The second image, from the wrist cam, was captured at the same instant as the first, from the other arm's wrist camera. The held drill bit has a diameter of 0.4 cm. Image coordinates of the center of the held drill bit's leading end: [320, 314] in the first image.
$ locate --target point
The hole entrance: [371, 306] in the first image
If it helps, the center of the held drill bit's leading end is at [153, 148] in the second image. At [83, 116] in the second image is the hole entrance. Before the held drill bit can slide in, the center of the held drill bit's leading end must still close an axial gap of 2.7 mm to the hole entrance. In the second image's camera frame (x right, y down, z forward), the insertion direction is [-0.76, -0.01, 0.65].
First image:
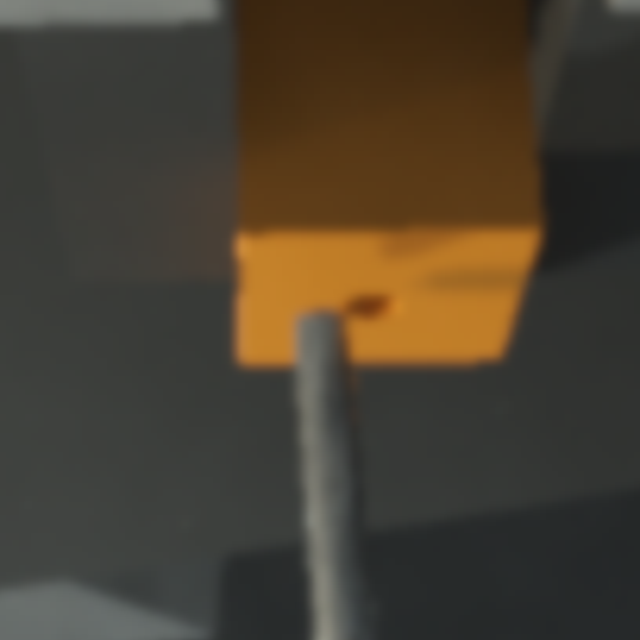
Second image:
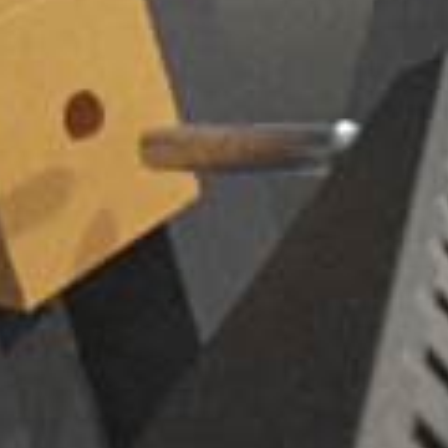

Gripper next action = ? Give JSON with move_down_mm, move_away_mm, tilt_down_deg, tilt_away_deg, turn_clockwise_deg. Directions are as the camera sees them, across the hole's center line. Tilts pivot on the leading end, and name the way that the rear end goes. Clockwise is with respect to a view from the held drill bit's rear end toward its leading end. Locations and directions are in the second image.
{"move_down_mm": -2.1, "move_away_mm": -6.0, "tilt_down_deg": 4, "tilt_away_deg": 5, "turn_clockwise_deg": 0}
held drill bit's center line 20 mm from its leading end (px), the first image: [341, 583]
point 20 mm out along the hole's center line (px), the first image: [382, 559]
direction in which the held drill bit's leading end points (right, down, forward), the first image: [-0.07, -0.98, 0.17]
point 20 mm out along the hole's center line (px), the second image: [251, 132]
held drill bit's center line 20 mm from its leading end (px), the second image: [310, 149]
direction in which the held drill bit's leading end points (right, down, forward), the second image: [-0.71, 0.06, 0.70]
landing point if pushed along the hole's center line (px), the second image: [133, 146]
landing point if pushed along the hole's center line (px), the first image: [319, 281]
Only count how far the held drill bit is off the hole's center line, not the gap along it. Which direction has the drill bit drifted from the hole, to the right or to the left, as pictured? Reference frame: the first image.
It has drifted to the left.
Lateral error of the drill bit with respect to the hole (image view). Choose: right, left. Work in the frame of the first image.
Left
